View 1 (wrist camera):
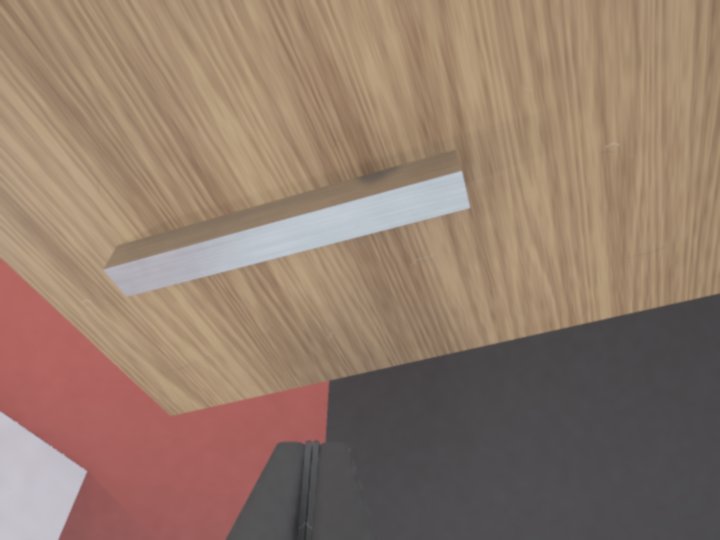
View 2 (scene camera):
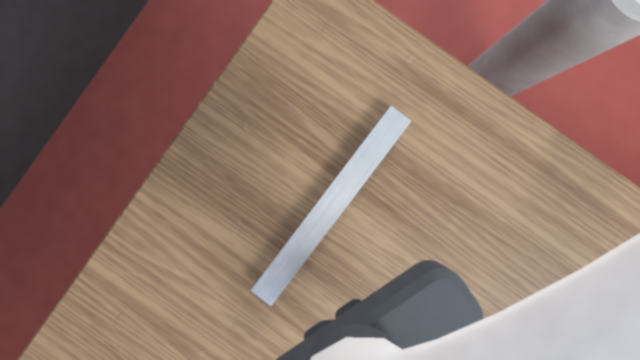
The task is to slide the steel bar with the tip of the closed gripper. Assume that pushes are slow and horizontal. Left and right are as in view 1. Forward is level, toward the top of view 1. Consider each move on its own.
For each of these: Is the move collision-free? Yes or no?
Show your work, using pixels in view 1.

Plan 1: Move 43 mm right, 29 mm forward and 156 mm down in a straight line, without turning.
Path of the gripper's tip: [314, 455] to [437, 79]
Height above the table: 188 mm to 32 mm
Nothing is in the way.
Answer: Yes

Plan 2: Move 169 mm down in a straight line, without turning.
Path of the gripper's tip: [314, 455] to [338, 128]
Height above the table: 188 mm to 20 mm
Nothing is in the way.
Answer: Yes
